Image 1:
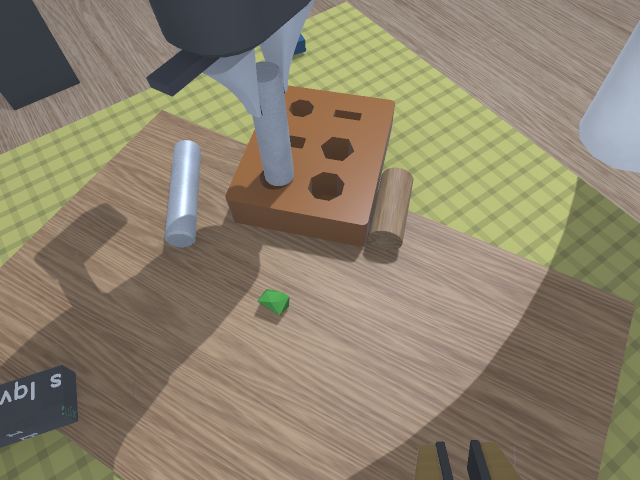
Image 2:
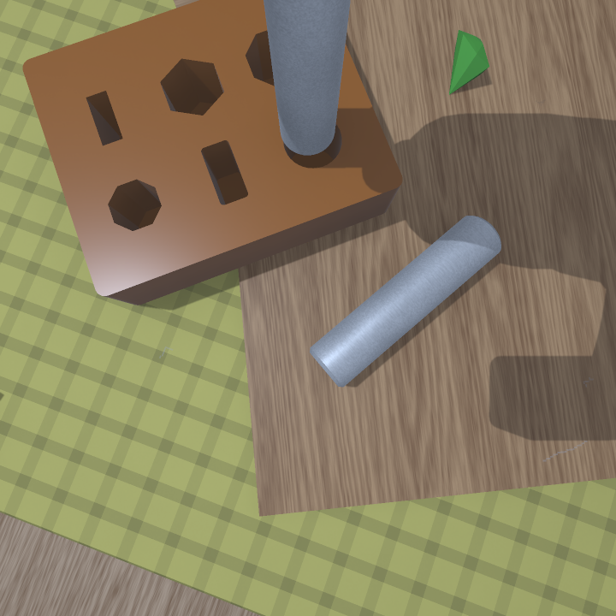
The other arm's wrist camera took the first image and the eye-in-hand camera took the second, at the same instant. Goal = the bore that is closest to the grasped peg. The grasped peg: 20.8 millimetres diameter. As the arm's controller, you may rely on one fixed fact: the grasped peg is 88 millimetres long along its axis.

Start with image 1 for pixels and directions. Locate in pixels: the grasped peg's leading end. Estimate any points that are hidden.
(279, 175)

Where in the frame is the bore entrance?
(275, 177)

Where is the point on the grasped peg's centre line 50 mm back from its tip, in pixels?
(271, 123)

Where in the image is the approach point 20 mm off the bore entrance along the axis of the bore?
(271, 158)

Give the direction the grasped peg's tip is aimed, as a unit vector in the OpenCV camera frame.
[0.03, 0.53, 0.85]

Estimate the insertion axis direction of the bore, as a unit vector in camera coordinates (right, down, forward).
[0.03, 0.53, 0.85]

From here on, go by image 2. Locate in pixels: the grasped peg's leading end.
(307, 131)

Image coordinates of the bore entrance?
(312, 140)

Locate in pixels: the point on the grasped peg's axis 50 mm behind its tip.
(307, 20)

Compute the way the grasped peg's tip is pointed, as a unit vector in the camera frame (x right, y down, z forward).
[0.00, 0.11, 0.99]

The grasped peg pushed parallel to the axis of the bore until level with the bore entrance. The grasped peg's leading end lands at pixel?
(307, 133)

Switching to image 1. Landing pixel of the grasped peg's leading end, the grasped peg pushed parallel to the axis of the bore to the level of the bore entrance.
(279, 177)

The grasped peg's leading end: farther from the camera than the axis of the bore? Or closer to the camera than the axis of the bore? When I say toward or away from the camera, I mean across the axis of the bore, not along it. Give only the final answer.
closer

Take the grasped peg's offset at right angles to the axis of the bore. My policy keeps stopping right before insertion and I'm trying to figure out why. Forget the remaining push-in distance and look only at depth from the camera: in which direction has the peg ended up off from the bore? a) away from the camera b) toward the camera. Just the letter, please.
b

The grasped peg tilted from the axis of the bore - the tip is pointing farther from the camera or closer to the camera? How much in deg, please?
0 degrees

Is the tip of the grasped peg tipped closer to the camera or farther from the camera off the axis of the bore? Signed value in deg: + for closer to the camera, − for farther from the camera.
0

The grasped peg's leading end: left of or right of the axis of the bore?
right
